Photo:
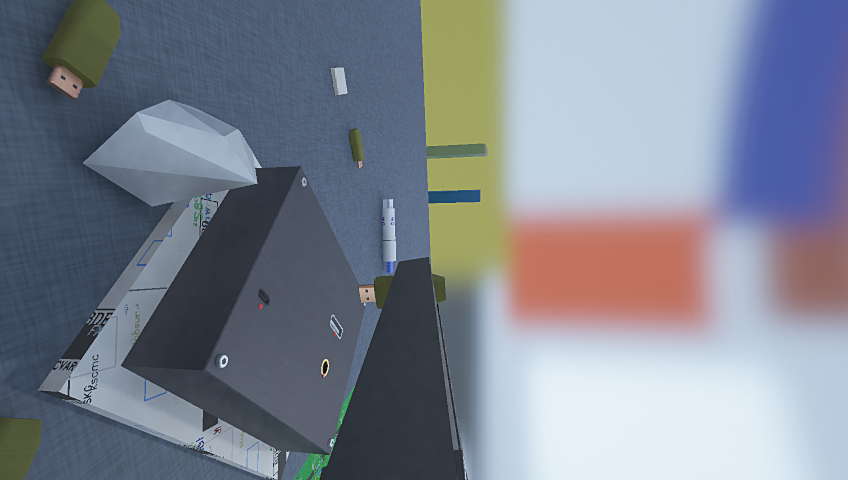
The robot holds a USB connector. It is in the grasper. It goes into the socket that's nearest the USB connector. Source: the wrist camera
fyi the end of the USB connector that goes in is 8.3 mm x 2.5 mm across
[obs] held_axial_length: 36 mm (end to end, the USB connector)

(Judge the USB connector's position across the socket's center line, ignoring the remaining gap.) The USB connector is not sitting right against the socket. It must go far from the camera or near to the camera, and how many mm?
Near to the camera, by 8.8 mm.
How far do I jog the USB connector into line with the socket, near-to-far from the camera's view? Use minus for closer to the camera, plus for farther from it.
-8.8 mm
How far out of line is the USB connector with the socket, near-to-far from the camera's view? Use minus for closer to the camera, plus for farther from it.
+8.8 mm
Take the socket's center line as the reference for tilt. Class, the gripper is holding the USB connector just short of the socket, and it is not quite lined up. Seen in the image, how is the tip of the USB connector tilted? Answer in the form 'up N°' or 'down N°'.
down 4°
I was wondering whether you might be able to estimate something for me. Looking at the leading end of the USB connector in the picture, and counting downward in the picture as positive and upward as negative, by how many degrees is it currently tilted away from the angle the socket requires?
+4°
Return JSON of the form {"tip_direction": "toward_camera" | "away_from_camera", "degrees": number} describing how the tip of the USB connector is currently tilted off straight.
{"tip_direction": "toward_camera", "degrees": 7}
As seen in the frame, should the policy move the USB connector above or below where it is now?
Below
